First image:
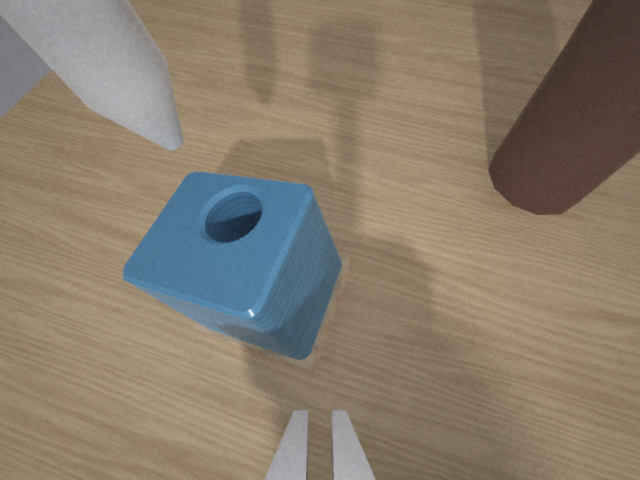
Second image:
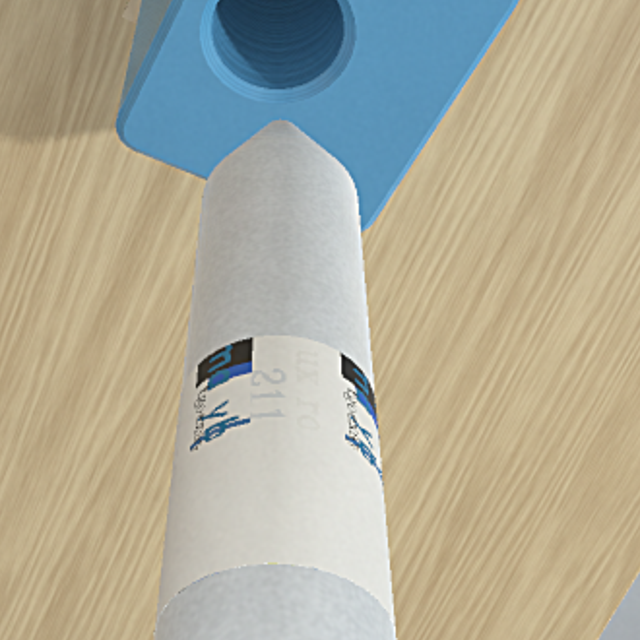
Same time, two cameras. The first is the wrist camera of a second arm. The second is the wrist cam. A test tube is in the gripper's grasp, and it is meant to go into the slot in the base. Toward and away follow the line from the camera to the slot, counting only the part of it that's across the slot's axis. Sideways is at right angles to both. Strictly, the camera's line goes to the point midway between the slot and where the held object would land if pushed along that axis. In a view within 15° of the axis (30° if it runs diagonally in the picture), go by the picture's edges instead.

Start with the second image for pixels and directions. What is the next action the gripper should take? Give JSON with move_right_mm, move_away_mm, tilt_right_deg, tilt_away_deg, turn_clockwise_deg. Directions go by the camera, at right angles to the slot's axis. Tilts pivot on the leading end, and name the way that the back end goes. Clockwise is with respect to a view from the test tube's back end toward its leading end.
{"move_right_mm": -0.3, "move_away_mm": 0.0, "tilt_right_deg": 1, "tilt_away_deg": 0, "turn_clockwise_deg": 0}

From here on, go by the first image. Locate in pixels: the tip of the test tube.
(175, 143)

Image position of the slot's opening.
(230, 213)

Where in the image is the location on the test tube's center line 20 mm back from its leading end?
(127, 82)

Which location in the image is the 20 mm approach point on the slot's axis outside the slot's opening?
(203, 178)

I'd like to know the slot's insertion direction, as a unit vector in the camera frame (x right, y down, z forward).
[0.25, 0.52, 0.82]

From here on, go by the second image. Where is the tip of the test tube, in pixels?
(280, 135)

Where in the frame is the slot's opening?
(277, 35)

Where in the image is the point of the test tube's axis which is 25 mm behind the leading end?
(279, 226)

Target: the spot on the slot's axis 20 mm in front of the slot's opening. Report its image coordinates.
(278, 87)

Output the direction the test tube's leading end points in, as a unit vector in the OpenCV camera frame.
[0.01, -0.59, 0.81]

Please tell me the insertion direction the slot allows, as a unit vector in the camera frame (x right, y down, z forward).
[0.00, -0.59, 0.81]

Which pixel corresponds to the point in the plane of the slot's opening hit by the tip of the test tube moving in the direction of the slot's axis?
(279, 35)

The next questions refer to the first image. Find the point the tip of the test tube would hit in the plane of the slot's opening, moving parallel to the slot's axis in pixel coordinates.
(230, 213)
